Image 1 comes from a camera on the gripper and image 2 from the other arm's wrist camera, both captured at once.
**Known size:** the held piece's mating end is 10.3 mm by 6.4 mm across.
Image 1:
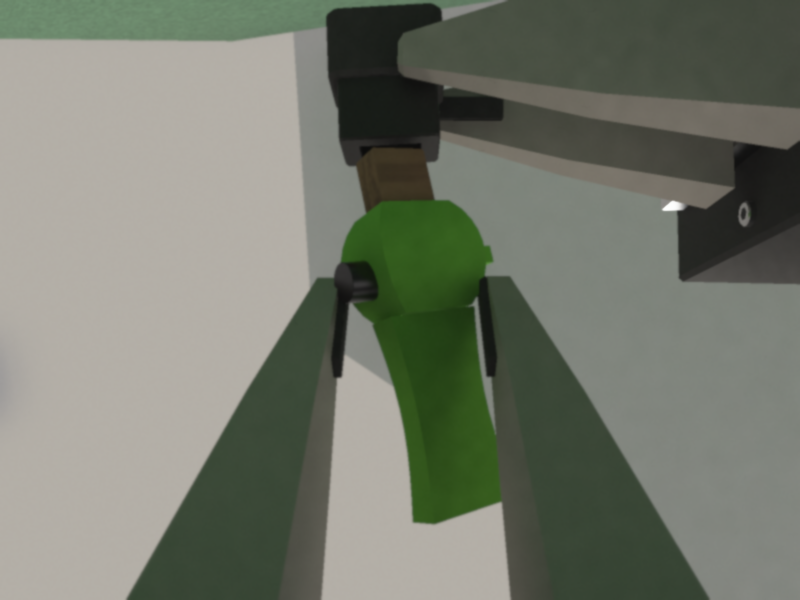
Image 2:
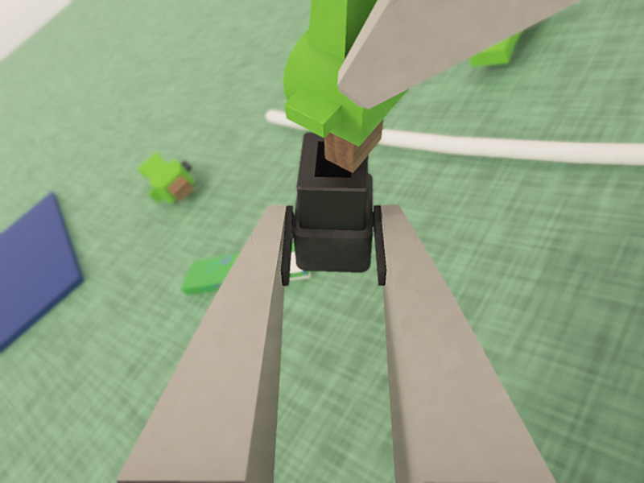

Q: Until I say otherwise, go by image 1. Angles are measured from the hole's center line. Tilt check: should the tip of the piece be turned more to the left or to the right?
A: right

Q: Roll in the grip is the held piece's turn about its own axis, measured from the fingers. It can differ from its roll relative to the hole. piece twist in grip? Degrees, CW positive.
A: +32°

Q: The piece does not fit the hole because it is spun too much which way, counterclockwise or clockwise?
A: clockwise

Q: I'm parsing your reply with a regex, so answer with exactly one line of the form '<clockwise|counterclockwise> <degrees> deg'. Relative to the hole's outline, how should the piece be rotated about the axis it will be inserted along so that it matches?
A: counterclockwise 32 deg

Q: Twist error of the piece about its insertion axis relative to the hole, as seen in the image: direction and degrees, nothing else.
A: clockwise 32°

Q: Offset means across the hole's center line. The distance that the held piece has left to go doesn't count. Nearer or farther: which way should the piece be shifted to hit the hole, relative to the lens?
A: Farther
